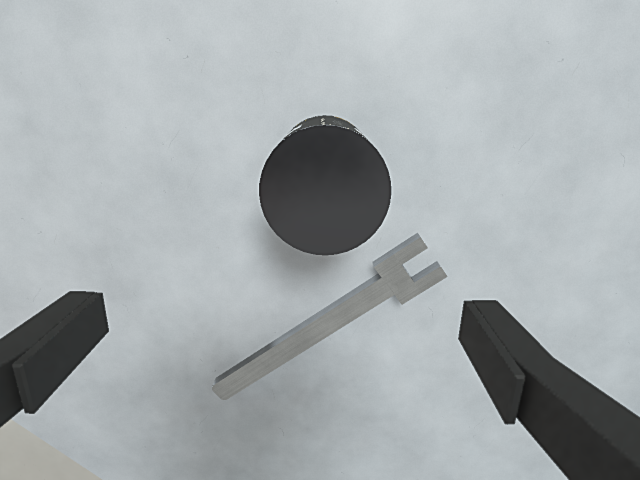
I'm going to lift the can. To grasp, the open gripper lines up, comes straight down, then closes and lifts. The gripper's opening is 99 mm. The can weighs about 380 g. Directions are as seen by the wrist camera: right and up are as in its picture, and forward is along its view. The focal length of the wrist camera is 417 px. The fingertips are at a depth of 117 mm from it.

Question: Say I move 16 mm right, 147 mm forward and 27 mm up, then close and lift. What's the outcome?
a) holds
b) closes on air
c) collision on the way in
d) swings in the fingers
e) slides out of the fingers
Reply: e
